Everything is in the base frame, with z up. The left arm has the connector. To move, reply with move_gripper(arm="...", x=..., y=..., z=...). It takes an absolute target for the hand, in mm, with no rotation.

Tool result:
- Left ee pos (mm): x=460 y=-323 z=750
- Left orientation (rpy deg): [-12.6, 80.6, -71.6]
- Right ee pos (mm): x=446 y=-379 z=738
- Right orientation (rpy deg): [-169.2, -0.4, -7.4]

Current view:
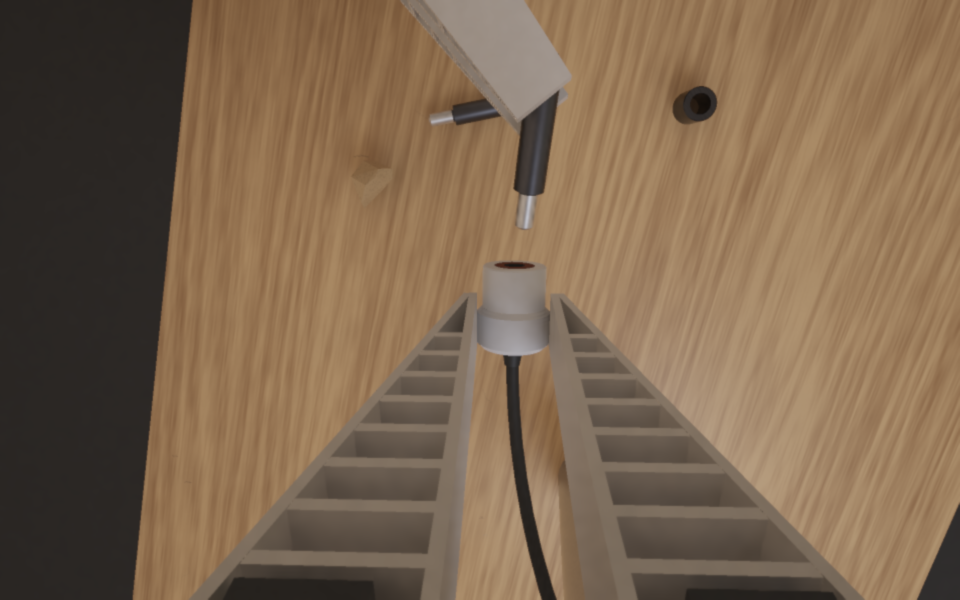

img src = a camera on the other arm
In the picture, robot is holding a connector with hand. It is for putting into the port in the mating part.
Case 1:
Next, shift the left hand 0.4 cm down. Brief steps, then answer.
Now at x=460 y=-323 z=750
Move by x=0 y=0 z=-4
x: 460 + 0 = 460
y: -323 + 0 = -323
z: 750 - 4 = 746
Answer: move_gripper(arm="left", x=460, y=-323, z=746)
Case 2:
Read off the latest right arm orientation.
[-169.2, -0.4, -7.4]
